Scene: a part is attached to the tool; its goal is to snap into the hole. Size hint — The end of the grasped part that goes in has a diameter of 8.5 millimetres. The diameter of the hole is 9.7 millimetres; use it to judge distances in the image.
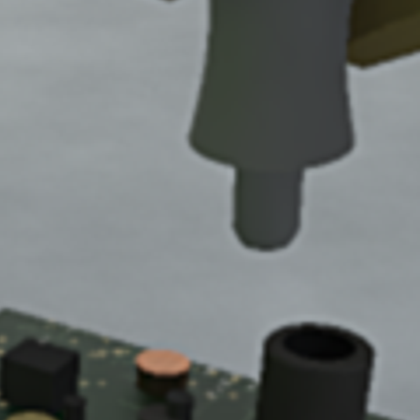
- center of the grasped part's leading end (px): (265, 240)
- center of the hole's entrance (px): (319, 345)
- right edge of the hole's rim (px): (356, 349)
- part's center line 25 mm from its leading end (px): (276, 47)
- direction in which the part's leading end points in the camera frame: [0.04, 0.84, 0.54]
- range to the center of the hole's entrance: 23.1 cm
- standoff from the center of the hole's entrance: 15.6 mm
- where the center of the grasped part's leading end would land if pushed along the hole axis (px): (252, 351)
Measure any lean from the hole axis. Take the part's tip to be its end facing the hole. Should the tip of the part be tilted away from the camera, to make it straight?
No
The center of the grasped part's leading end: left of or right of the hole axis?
left
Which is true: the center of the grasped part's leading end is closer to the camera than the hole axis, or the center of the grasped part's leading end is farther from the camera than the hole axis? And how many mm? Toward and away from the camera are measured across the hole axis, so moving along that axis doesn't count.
closer, 4.0 mm
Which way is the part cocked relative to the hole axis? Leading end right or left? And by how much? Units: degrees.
right, 3 deg
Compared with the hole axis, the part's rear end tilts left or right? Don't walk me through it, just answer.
left
